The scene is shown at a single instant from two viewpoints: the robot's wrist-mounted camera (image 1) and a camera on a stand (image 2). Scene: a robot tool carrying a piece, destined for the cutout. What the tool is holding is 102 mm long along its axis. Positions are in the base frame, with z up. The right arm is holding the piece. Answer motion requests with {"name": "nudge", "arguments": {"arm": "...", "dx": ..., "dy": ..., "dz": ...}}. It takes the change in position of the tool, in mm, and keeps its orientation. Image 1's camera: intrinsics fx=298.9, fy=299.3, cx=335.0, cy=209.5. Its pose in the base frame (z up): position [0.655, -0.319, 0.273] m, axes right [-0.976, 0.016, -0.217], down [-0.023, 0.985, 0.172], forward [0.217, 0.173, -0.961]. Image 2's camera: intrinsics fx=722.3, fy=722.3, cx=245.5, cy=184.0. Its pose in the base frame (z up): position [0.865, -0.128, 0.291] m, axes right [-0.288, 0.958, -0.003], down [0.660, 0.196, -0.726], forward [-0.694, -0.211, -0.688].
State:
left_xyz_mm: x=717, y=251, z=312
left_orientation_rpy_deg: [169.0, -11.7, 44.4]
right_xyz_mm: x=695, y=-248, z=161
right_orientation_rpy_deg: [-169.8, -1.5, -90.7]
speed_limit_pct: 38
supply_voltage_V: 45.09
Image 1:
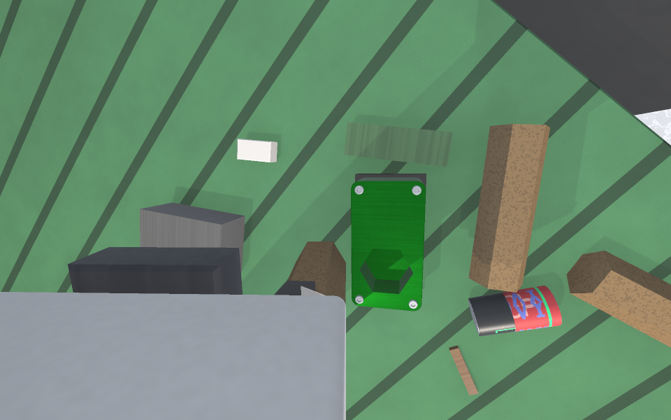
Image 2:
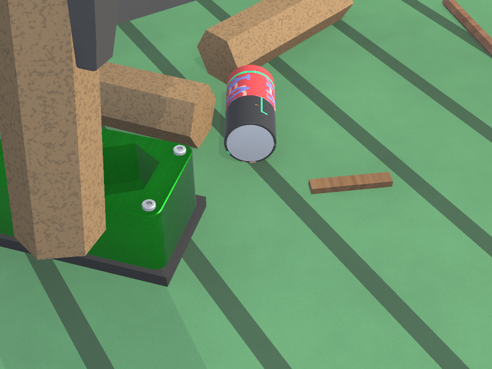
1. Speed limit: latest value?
38%
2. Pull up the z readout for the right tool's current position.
161 mm
